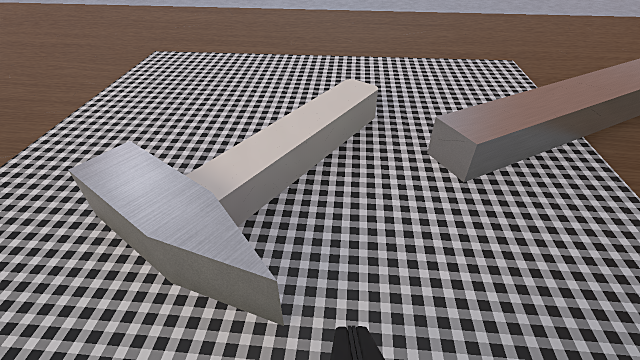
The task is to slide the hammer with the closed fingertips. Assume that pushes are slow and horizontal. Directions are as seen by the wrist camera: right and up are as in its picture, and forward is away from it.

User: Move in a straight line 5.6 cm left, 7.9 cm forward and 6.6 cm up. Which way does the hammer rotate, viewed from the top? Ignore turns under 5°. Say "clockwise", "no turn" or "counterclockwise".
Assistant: counterclockwise

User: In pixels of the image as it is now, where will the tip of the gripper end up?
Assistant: (239, 153)

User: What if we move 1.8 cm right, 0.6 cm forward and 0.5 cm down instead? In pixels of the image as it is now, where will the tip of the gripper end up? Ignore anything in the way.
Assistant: (401, 338)
